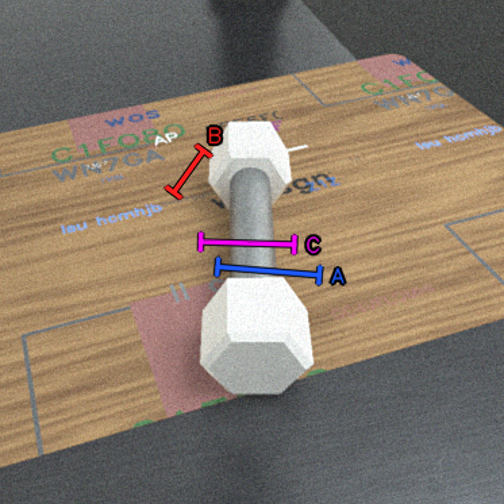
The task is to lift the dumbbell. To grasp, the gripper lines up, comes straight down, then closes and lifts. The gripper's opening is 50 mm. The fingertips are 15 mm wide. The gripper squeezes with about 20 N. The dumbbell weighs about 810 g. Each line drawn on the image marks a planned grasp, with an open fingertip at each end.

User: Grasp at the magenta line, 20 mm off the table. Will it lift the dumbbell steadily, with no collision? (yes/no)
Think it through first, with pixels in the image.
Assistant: Open fingertips: [200, 241] and [294, 244]
Way in: clear.
The fingers overlap it by 14 mm from their tips.
Width at the pads: 24 mm
Once gripped, the pads press on it head-on.
Weight: about 810 g
Center of mass: [251, 238], 2 mm horizontally from the middle of where it's gripped
The pads can hold that.
Answer: yes
